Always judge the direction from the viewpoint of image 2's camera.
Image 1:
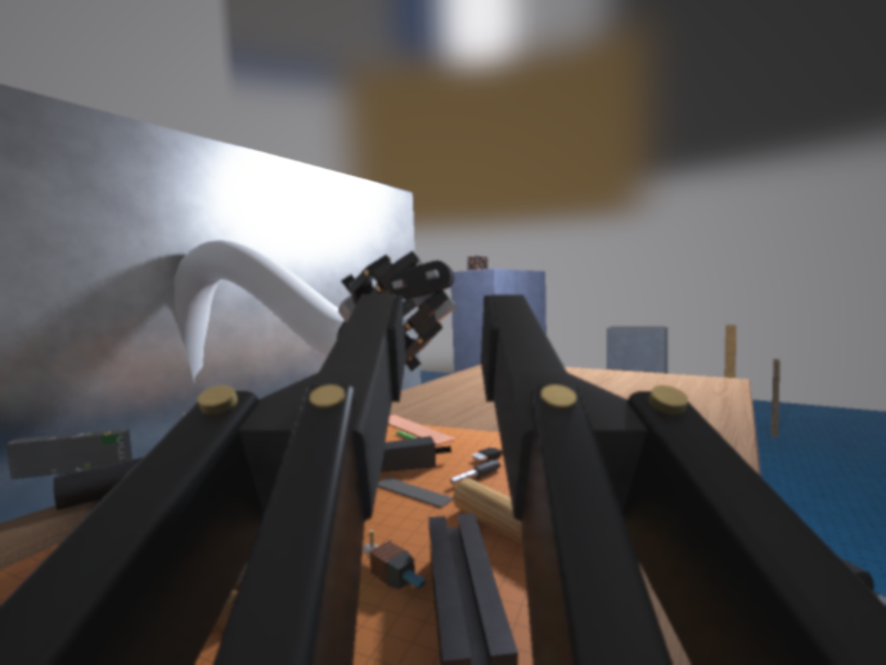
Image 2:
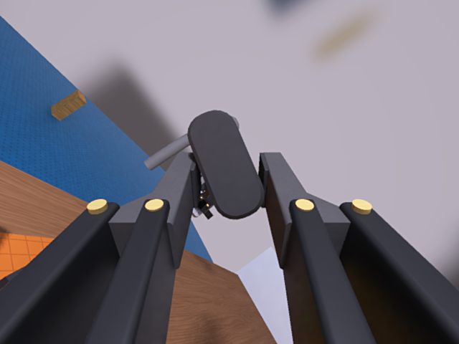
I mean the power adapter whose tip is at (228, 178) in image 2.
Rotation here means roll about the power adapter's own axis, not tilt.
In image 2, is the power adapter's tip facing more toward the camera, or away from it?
Away
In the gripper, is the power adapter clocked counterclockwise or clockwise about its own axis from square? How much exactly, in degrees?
Counterclockwise, 22.3°
